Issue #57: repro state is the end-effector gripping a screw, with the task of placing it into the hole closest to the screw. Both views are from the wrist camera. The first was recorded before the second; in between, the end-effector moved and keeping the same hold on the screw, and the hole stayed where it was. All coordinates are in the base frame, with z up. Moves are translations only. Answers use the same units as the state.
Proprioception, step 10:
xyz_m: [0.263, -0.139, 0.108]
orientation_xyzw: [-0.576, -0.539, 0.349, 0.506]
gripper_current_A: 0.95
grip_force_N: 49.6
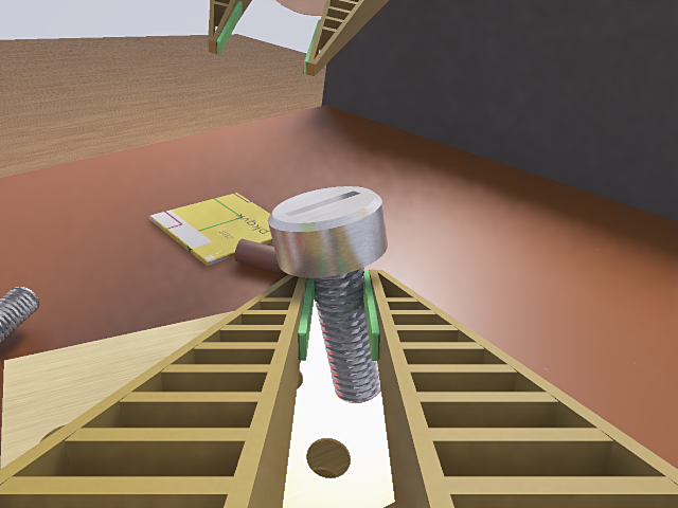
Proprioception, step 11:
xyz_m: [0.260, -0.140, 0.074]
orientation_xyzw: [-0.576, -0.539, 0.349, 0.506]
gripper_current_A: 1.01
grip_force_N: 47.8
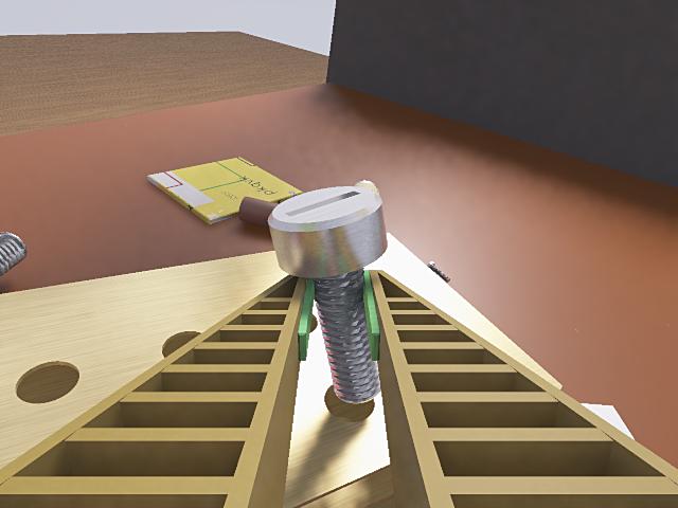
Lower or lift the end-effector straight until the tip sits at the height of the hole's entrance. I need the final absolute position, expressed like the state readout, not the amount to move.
[0.260, -0.140, 0.070]

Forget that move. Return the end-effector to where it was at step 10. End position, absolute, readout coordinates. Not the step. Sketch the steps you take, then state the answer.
Now at [0.260, -0.140, 0.074]
Move by [0.003, 0.001, 0.034]
x: 0.260 + 0.003 = 0.263
y: -0.140 + 0.001 = -0.139
z: 0.074 + 0.034 = 0.108
=> [0.263, -0.139, 0.108]
